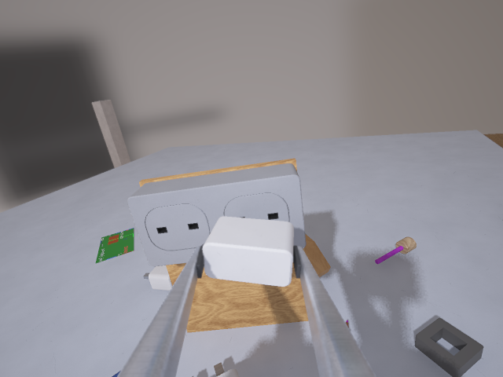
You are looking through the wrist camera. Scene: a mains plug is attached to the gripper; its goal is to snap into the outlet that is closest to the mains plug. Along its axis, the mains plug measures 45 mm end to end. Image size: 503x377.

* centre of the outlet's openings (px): (256, 218)
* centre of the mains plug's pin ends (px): (258, 221)
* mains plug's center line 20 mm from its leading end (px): (254, 238)
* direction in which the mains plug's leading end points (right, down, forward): [0.17, -0.38, 0.91]
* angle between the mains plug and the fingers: 11°
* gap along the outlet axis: 3.8 mm
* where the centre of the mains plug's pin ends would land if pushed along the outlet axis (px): (258, 218)

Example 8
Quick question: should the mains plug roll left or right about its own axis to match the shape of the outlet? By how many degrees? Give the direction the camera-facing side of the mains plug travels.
9° left

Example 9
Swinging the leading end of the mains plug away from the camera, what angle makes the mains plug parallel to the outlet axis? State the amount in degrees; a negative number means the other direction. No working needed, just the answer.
+2

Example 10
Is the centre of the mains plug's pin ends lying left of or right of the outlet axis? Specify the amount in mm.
1.4 mm right

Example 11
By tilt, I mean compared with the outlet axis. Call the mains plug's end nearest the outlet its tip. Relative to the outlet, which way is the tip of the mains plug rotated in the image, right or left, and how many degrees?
Right, 9 degrees

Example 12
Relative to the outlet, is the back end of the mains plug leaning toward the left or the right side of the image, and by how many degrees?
Toward the left side, 9 degrees
